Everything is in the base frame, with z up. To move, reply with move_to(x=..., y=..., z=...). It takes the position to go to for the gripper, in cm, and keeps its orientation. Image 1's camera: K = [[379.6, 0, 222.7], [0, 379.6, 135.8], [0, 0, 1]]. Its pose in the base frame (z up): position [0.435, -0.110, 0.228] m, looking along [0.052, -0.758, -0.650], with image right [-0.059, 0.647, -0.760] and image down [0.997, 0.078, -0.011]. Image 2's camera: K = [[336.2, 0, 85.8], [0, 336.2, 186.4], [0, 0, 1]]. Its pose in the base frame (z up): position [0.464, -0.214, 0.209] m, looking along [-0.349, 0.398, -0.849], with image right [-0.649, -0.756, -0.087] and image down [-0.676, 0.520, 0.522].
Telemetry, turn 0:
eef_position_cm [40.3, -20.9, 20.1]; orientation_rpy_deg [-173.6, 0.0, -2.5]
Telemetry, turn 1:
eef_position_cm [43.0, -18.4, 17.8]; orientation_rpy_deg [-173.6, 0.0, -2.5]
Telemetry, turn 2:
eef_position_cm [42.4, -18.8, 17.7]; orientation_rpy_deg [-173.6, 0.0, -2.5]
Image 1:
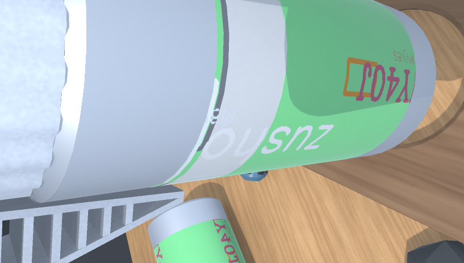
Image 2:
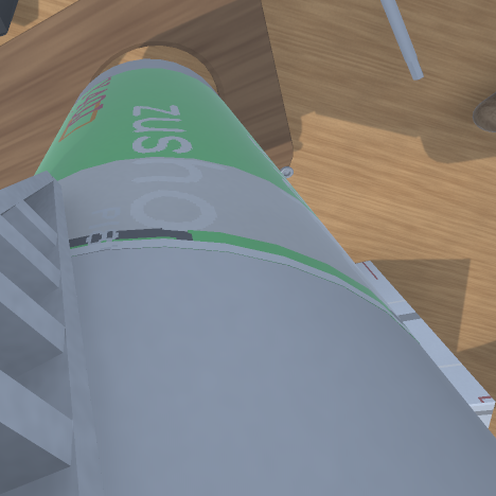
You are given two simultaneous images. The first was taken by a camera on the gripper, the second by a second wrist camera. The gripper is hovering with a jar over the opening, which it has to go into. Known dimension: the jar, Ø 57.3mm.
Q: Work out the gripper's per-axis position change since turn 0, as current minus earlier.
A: [2.1, 2.1, -2.4]
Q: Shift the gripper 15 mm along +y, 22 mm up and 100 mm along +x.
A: move_to(x=52.4, y=-17.3, z=19.9)
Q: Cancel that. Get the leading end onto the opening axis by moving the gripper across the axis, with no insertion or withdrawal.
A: move_to(x=41.8, y=-19.0, z=17.7)
